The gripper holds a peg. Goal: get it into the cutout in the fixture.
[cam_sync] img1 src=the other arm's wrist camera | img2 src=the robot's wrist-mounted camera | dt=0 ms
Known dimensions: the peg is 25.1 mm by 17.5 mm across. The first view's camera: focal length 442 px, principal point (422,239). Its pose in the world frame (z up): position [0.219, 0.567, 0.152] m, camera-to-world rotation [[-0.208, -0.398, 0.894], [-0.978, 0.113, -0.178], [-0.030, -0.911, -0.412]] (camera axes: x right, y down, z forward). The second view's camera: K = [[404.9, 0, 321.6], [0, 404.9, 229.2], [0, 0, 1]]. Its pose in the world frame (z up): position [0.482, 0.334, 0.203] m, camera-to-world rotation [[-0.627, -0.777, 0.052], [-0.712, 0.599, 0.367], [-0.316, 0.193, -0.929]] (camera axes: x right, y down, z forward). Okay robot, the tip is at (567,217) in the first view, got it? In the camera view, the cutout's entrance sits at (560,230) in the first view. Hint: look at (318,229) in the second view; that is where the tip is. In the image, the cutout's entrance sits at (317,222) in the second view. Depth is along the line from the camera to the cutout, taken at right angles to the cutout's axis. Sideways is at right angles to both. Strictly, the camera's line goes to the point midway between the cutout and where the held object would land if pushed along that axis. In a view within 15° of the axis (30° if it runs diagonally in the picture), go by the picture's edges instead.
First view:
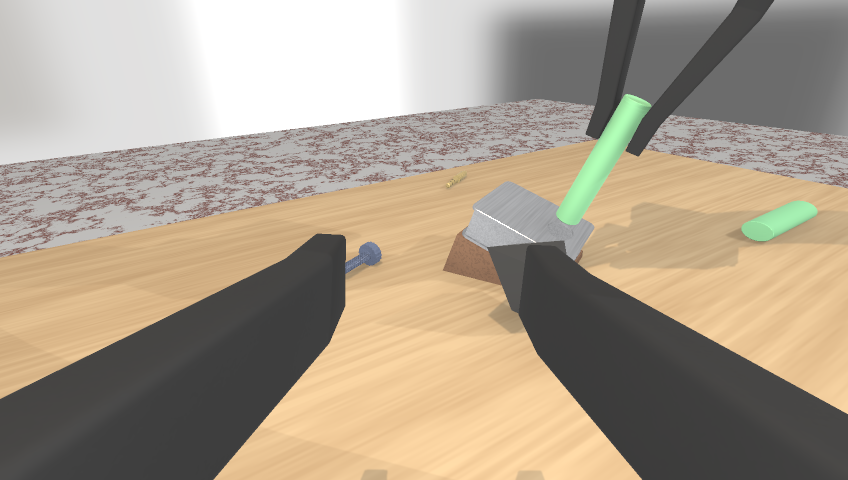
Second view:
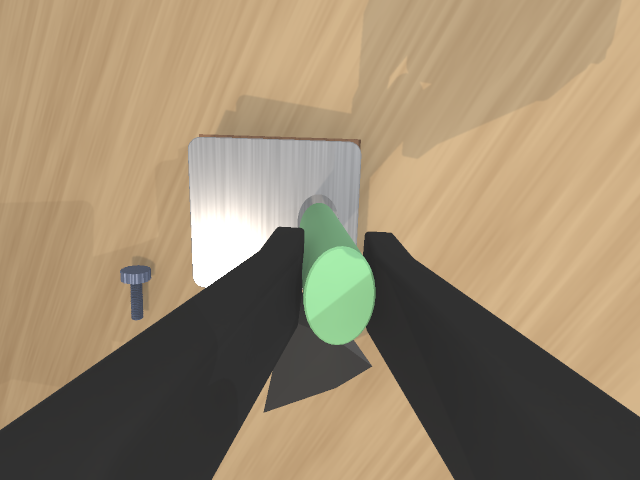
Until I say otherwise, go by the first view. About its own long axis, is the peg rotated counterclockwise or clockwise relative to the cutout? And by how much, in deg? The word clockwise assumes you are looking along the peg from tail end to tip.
Clockwise, 1°

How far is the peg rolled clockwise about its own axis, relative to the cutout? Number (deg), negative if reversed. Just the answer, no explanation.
1

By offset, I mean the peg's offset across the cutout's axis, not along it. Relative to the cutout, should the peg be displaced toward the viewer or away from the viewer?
Away from the viewer

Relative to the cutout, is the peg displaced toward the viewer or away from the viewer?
Toward the viewer

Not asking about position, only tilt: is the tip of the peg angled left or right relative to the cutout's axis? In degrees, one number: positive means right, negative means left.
-2

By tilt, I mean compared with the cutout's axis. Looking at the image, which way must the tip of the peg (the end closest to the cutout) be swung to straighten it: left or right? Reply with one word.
right

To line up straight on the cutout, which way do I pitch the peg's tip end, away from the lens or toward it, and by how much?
Away from the lens, 2°

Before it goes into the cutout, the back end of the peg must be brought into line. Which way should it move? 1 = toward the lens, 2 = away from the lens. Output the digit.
1
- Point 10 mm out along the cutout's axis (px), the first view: (566,219)
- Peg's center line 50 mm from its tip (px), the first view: (603,157)
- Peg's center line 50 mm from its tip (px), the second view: (326,256)
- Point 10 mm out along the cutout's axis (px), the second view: (318,226)
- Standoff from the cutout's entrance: 12.2 mm
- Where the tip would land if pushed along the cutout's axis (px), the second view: (317,224)
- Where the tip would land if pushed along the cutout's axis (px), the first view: (560,230)
